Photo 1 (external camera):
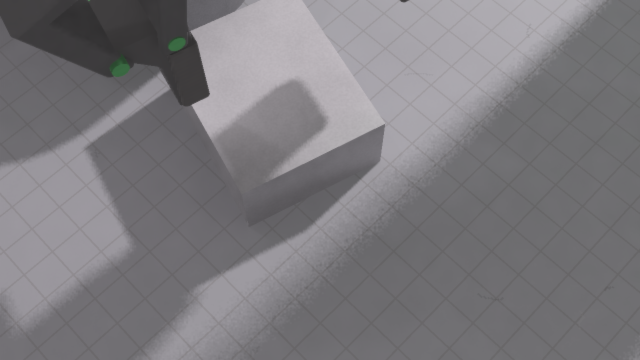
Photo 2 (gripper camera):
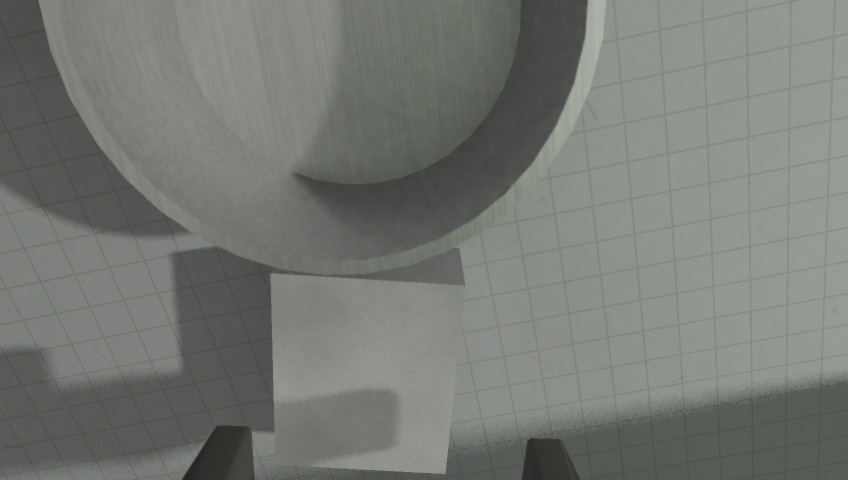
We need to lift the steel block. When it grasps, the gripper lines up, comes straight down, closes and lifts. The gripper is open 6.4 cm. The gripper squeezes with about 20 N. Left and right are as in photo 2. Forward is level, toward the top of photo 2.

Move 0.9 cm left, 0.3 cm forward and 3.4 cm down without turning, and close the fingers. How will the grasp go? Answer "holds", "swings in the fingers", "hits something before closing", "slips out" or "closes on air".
holds
